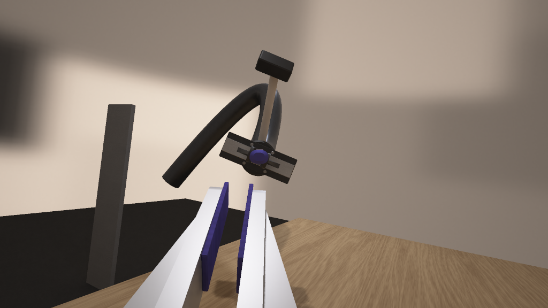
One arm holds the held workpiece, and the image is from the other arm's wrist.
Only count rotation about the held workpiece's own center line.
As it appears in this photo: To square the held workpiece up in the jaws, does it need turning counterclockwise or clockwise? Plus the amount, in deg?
20° clockwise
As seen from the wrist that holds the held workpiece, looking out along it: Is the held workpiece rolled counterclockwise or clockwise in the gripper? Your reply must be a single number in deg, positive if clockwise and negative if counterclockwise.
+20
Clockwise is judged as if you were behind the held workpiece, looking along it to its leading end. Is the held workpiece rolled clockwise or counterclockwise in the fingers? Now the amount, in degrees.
20° clockwise
